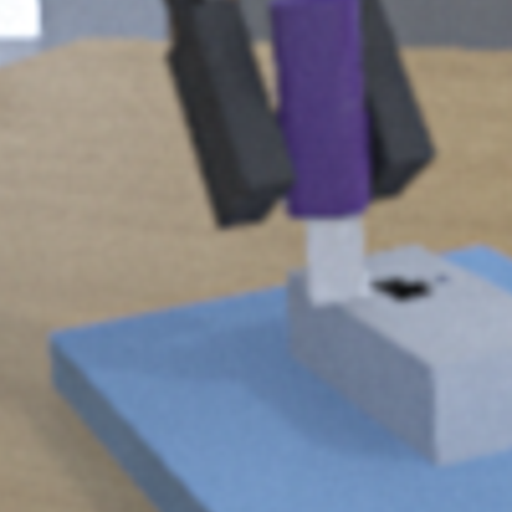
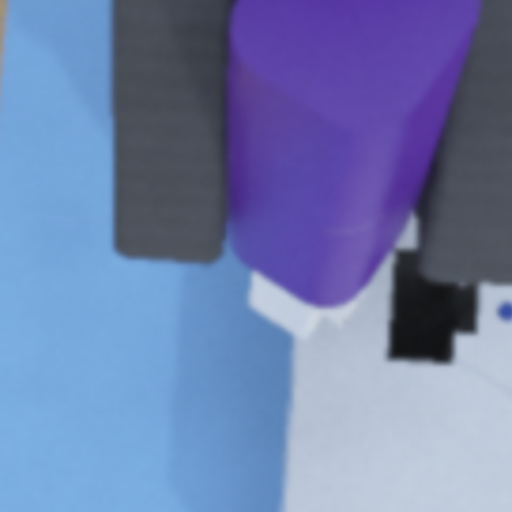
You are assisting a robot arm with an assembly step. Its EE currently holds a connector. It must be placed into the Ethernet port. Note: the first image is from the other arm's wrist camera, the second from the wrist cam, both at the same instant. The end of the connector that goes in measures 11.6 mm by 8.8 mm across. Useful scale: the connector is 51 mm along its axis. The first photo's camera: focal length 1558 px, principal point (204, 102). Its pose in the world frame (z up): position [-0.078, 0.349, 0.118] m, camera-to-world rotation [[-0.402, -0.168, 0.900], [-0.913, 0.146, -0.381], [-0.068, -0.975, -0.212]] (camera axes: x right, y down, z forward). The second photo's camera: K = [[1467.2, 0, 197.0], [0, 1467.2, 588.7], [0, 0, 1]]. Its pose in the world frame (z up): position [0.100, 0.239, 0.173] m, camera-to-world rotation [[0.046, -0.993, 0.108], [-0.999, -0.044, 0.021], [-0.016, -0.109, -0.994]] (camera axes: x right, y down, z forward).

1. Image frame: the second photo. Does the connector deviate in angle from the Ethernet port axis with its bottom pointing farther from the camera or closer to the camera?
Closer
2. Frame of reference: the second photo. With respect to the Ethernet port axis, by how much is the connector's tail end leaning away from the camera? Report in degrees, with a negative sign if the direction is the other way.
1.8
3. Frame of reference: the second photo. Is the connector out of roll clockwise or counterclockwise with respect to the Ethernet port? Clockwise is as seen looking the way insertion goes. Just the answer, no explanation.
Clockwise
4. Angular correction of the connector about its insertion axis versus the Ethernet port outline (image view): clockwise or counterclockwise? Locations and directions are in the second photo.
counterclockwise
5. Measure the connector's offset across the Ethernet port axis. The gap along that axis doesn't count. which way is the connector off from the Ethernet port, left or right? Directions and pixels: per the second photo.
left
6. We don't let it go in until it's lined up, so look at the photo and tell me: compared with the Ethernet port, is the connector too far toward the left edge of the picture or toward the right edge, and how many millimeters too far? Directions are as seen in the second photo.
Toward the left edge, 11.9 mm
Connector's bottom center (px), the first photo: (333, 293)
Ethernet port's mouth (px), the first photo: (399, 289)
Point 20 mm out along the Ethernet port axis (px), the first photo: (394, 177)
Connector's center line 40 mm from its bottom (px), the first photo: (317, 63)
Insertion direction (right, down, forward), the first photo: [0.07, 0.98, 0.21]
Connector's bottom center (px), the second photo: (309, 278)
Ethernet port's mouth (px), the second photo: (423, 306)
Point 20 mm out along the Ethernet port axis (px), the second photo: (454, 238)
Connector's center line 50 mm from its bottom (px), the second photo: (354, 18)
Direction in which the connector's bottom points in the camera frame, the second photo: [0.01, 0.14, 0.99]
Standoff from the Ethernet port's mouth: 0.9 mm
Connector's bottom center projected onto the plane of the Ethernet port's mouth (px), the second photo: (308, 281)
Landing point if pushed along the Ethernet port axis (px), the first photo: (333, 298)
